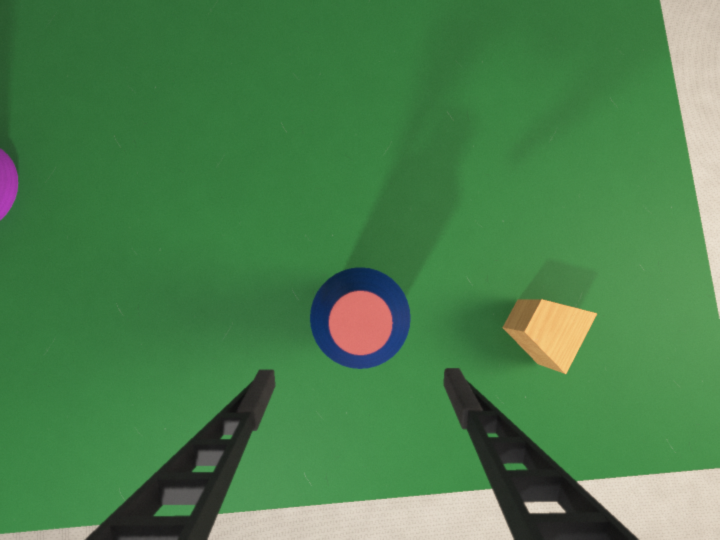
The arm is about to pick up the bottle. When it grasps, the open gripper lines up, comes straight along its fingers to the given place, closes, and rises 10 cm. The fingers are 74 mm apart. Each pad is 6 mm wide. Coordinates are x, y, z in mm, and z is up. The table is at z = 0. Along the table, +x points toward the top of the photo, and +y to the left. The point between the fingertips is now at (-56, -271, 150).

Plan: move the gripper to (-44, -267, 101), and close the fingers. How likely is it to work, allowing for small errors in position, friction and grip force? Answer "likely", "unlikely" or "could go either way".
could go either way

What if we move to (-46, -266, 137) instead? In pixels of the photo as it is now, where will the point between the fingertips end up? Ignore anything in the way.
(349, 349)

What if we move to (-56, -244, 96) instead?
(315, 356)

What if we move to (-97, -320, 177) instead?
(500, 517)

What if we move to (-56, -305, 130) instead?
(426, 368)

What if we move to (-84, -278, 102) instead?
(371, 406)

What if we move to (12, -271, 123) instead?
(359, 237)

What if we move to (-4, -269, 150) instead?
(355, 258)
